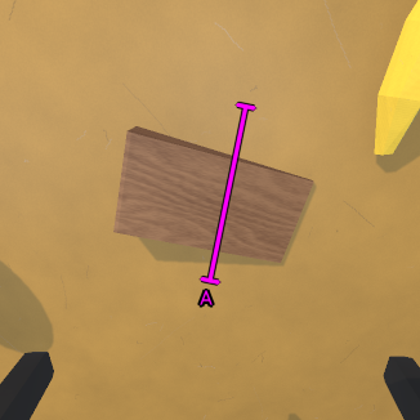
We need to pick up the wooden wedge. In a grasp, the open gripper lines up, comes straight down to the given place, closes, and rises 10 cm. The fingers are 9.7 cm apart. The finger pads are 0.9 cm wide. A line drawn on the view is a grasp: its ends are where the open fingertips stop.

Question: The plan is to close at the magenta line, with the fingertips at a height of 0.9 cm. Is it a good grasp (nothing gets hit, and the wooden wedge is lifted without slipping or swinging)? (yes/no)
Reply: yes
